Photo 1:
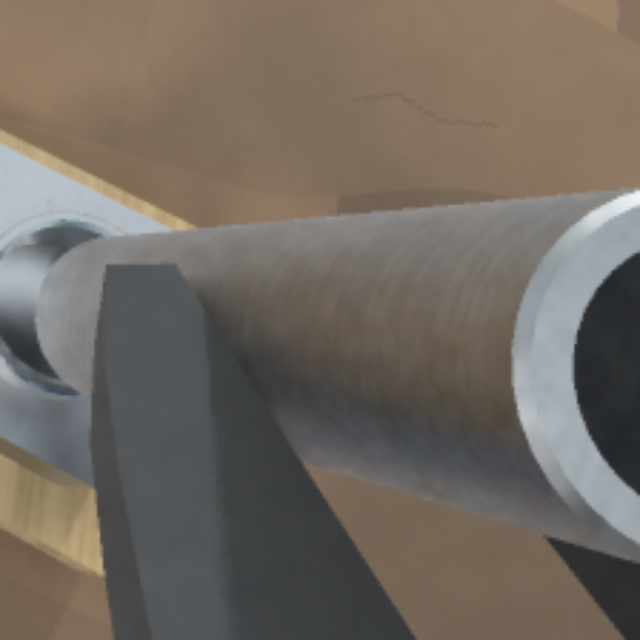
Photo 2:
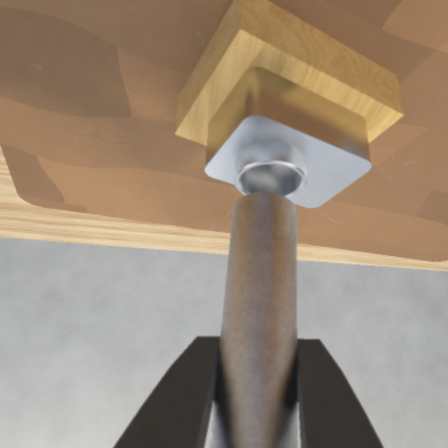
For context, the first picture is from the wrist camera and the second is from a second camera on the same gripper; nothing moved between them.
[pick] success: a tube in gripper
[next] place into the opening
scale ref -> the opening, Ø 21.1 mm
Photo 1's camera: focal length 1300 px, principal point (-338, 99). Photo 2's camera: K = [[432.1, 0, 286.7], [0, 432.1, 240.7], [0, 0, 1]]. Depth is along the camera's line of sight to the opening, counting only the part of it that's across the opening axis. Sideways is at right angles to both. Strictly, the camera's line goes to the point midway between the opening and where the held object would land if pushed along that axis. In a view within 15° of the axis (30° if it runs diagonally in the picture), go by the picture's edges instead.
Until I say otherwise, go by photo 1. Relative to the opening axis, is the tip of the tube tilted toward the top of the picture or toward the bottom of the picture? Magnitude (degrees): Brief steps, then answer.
Tip at (118, 319)
50 mm back along its center line: (311, 339)
If it were straight, that would be at (278, 255)
The difference has a component of 90.1 px toward the bottom of the picture
At about 12.24 px/mm, that's 90.1 / 12.24 = 7.4 mm
Its tail end leans asin(7.4 / 50) = 9° that way, so its tip points toward the top of the picture
So: Up, 9°
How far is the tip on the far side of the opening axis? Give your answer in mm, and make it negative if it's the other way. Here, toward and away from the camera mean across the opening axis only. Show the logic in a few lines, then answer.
Photo 1: tip at (118, 319), opening at (70, 301)
Photo 2: tip at (264, 212), opening at (270, 183)
Let g be the gap along the axis, d the offset away from photo 1's camera, and s the offset downward in photo 1
s ≈ 4.5 mm
In photo 1 it looks 3.9 mm out along the axis: 0.27 g + 0.96 d - 0.04 s = 3.9
In photo 2 it looks 9.3 mm out along the axis: 0.83 g + 0.2 d - 0.52 s = 9.3
Solving: g = 13.9 mm, d = 0.3 mm
So: 0.3
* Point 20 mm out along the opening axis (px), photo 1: (111, 280)
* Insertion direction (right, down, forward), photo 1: [0.06, 0.27, 0.96]
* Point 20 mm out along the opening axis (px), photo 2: (271, 235)
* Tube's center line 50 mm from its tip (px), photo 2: (257, 365)
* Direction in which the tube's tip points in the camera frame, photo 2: [0.01, -0.83, 0.56]
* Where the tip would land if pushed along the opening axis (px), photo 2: (264, 176)
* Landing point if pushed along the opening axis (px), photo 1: (89, 331)
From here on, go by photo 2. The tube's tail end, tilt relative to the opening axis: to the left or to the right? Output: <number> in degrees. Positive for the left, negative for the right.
2
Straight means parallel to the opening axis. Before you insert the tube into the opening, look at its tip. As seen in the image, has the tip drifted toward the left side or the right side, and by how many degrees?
The right side, 2 degrees
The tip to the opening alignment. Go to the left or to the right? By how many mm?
Right, 2.0 mm
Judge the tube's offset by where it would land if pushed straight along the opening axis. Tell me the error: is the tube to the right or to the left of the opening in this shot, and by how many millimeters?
To the left, 2.0 millimeters
